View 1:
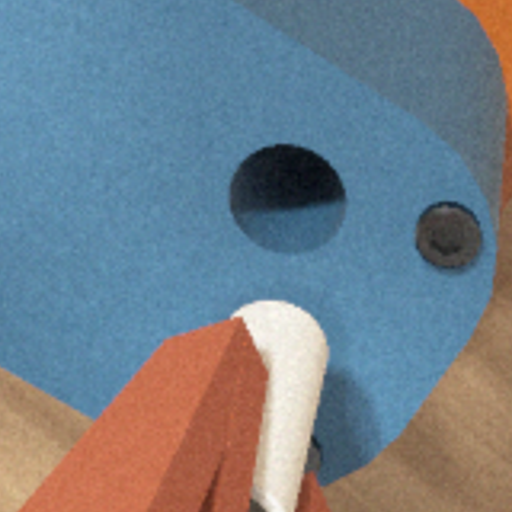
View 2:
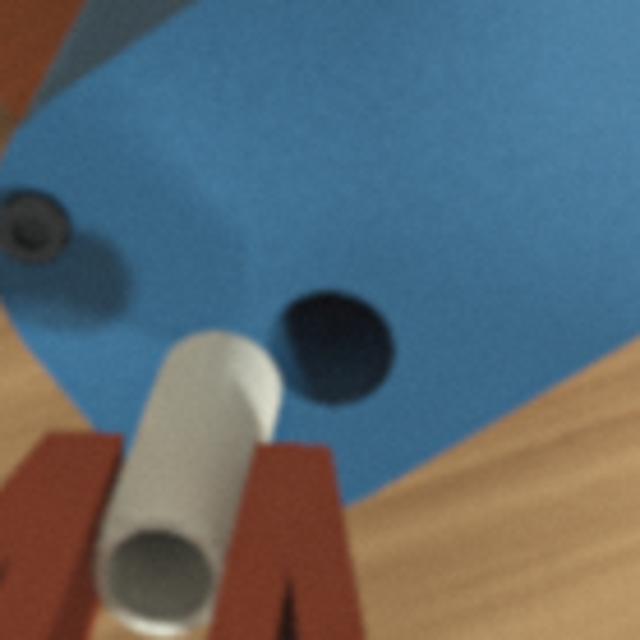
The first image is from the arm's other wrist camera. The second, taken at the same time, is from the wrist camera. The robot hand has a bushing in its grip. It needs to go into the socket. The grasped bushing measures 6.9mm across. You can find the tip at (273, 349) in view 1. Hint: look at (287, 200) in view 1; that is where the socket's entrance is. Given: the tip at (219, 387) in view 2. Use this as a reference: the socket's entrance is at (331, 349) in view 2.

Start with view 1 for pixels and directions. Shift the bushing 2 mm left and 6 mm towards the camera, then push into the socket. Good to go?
Yes. It's already straight, so go ahead.
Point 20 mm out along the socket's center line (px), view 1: (249, 328)
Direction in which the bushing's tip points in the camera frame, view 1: [0.00, -0.51, 0.86]
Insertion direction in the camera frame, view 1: [-0.01, -0.49, 0.87]
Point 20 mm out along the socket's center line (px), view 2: (304, 505)
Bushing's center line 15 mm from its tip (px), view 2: (180, 510)
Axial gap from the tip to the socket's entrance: 10 mm
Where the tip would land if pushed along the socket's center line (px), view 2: (238, 313)
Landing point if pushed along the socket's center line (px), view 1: (291, 283)
